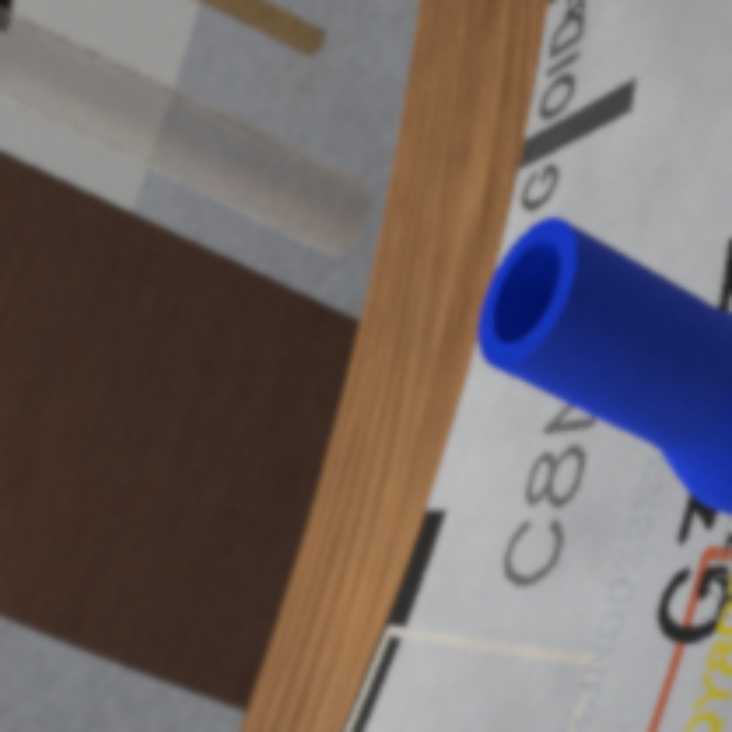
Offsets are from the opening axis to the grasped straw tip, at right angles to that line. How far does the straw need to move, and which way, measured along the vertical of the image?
1.9 mm toward the top

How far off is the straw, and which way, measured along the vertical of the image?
1.9 mm toward the bottom

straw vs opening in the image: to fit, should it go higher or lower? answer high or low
high
